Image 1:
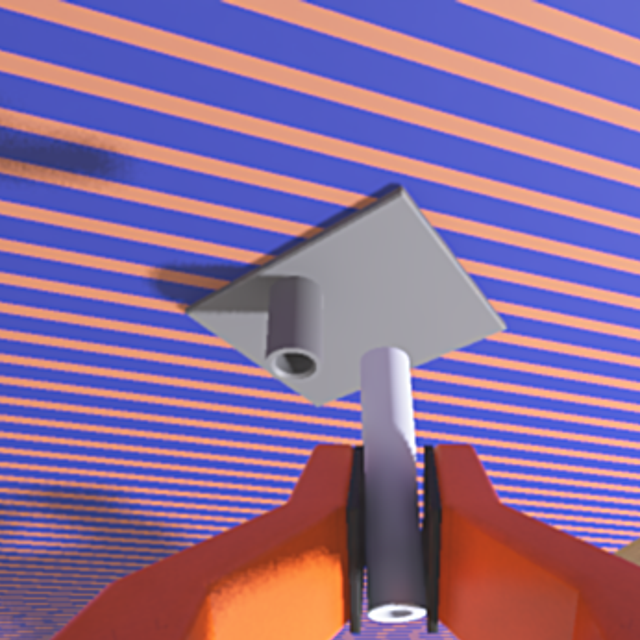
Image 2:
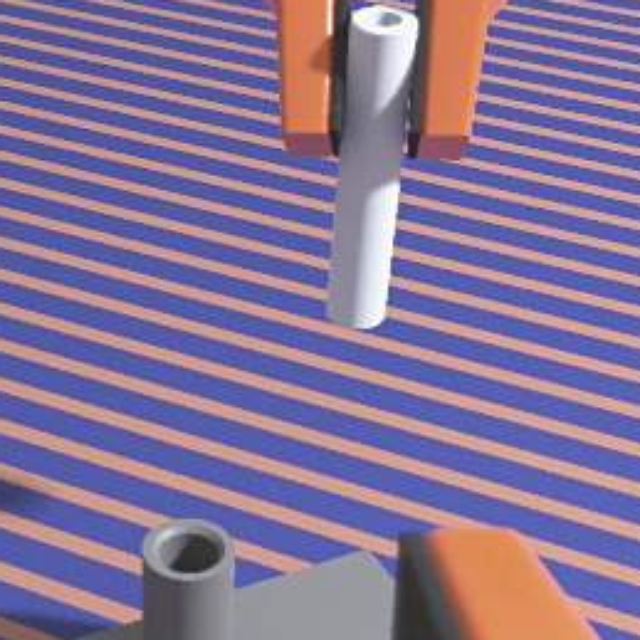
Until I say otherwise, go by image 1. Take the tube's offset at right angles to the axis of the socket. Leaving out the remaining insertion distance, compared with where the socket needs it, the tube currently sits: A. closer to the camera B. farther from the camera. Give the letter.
A

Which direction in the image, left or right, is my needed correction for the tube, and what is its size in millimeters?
Left, 22.1 mm
